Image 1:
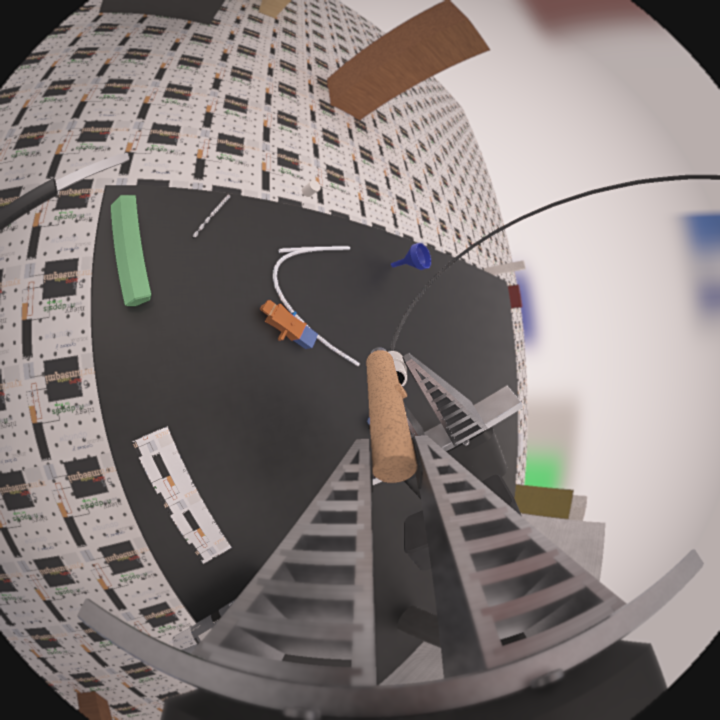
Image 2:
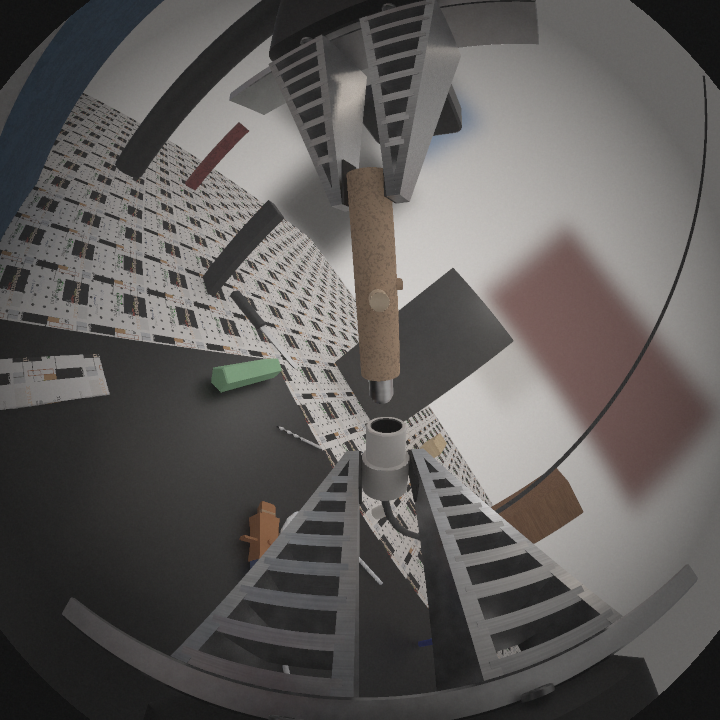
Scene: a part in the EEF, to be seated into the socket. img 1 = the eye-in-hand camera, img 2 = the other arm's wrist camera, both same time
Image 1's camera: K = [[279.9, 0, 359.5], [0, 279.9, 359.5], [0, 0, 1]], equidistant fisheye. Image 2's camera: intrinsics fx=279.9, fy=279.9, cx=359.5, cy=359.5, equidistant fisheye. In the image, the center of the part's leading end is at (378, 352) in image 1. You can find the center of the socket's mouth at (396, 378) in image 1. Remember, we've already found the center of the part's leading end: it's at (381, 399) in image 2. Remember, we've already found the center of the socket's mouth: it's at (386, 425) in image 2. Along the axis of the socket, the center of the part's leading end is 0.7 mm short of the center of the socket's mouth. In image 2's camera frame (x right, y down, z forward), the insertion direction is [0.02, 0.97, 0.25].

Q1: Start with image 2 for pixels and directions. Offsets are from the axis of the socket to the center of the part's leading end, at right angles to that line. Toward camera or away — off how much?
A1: 19 mm away from the camera.
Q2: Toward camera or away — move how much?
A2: 19 mm toward the camera.
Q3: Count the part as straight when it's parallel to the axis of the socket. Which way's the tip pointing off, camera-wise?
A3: Away from the camera.
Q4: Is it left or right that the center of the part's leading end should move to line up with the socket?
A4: right
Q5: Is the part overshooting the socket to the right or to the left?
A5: left
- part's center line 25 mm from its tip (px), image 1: (382, 378)
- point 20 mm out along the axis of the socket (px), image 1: (400, 396)
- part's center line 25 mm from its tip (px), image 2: (378, 332)
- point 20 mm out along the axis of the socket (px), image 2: (387, 360)
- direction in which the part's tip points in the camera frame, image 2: [0.07, 0.93, 0.35]
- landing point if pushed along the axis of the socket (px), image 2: (381, 401)
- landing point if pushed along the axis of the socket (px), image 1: (378, 352)
